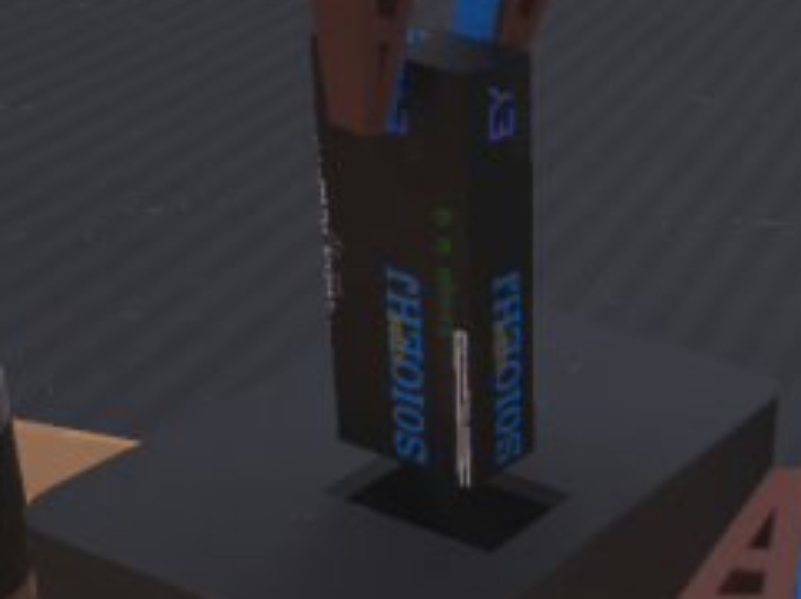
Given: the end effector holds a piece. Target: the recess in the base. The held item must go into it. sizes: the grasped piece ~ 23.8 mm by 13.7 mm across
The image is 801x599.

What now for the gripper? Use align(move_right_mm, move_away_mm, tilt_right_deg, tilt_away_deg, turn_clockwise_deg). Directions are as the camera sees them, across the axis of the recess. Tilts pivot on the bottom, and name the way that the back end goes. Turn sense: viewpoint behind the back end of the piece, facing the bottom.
align(1.4, 0.8, 0, 0, -1)
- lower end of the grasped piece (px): (436, 445)
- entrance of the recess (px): (448, 493)
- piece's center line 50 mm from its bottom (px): (423, 107)
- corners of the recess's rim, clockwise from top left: (339, 489), (411, 446), (555, 496), (488, 543)
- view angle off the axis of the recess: 59.8°
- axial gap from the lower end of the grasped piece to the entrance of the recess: 8.5 mm
